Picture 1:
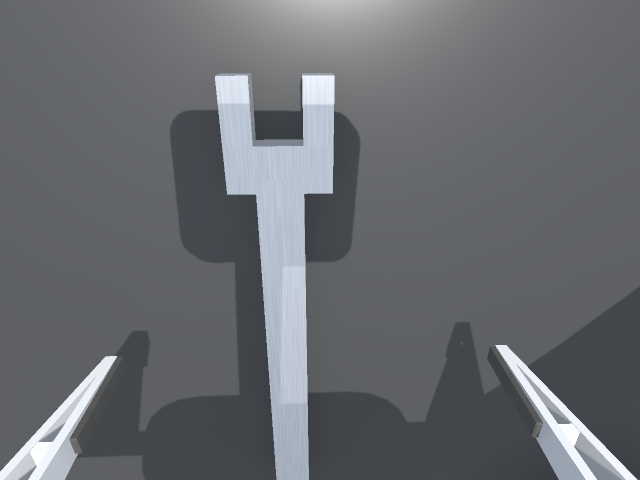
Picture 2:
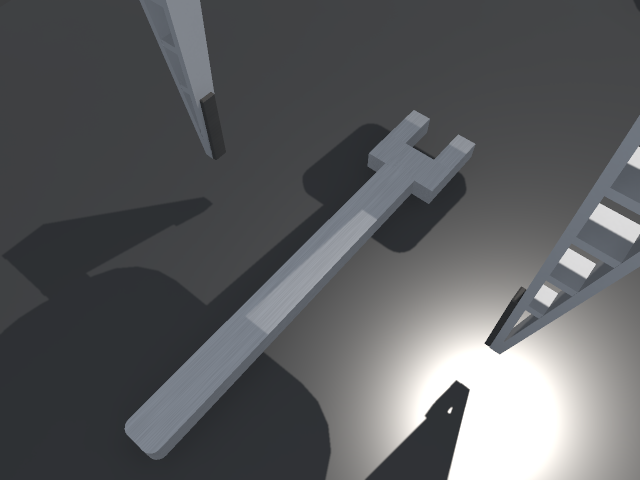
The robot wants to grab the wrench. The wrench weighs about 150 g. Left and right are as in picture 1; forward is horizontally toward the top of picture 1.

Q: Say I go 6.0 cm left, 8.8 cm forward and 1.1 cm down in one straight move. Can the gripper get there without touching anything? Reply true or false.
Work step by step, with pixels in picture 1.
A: Path of the gripper's tip: (309, 357) to (29, 19)
Height above the table: 2.3 cm to 1.2 cm
Nothing is in the way.
Answer: true
